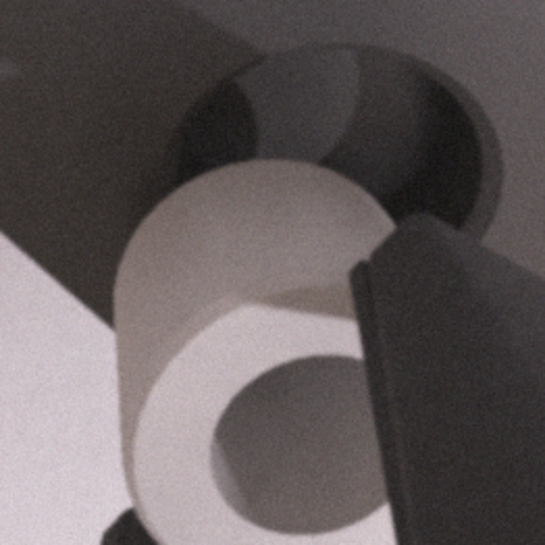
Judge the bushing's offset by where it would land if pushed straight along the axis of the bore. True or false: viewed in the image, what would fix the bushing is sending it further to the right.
True
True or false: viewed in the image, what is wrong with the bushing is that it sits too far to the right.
False
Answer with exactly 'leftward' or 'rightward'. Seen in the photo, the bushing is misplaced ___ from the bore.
leftward
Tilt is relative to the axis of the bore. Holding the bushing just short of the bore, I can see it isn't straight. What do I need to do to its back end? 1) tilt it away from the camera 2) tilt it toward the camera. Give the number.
1
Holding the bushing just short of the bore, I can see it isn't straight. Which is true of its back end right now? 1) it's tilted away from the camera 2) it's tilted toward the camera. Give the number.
2
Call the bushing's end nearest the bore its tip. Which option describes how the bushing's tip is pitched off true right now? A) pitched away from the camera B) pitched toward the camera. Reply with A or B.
A
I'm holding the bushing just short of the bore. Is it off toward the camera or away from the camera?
It's off away from the camera.
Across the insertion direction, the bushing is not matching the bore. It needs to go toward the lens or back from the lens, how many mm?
Toward the lens, 10.5 mm.
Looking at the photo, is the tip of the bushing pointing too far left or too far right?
It's pointing too far left.
